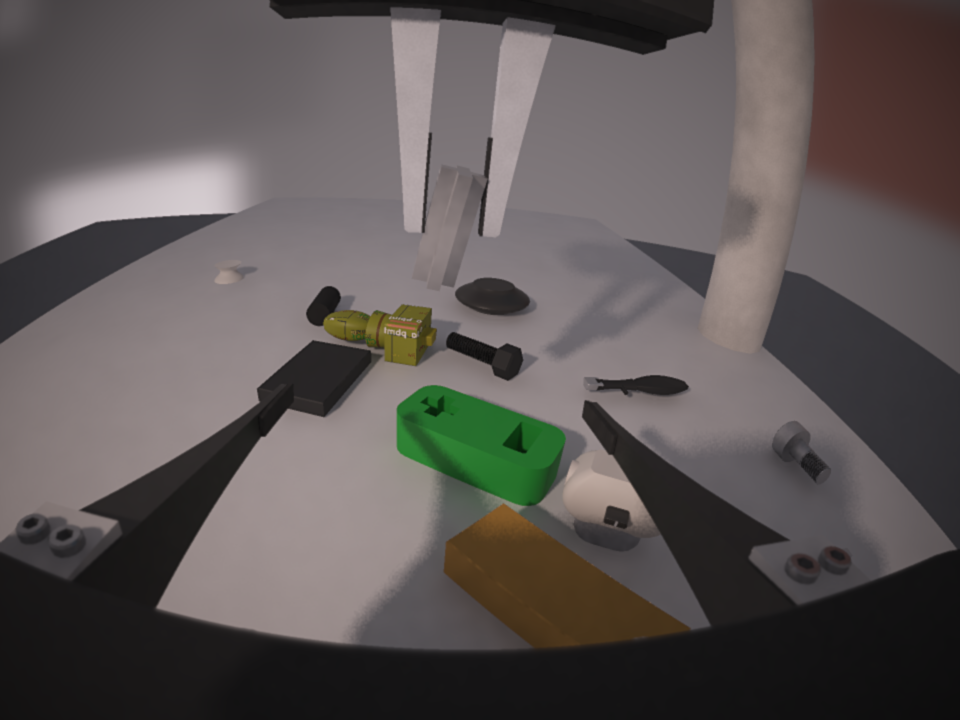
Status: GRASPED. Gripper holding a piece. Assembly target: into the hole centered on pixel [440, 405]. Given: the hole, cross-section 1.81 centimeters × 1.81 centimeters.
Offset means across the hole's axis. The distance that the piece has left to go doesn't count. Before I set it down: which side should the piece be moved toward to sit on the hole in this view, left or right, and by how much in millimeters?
Right, 6.3 millimeters
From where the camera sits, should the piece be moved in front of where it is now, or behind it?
behind
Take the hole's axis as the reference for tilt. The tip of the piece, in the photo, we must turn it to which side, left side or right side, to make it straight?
right
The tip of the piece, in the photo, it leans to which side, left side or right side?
left
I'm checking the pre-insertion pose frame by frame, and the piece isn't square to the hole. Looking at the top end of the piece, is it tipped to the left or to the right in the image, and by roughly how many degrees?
To the right, about 11°
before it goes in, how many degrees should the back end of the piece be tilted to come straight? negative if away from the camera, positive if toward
-7°
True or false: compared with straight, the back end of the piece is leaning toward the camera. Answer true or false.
true
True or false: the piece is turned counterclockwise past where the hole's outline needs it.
True
